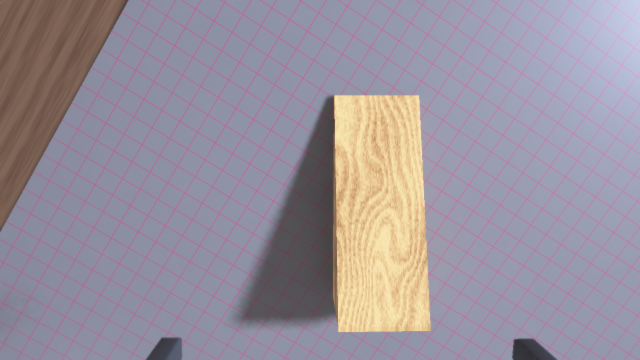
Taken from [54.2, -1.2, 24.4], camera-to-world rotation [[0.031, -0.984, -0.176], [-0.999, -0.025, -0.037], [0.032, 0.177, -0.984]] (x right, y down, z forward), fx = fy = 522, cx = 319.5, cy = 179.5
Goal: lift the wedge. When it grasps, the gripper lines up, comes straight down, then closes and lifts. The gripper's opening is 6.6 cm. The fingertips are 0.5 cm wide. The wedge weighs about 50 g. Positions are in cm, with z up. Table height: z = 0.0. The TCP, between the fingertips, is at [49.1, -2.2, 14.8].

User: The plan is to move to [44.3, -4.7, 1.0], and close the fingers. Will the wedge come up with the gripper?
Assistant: Yes.

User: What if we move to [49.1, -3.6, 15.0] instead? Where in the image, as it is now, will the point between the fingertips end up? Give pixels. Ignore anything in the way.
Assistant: [422, 355]

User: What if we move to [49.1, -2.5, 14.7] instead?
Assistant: [363, 345]
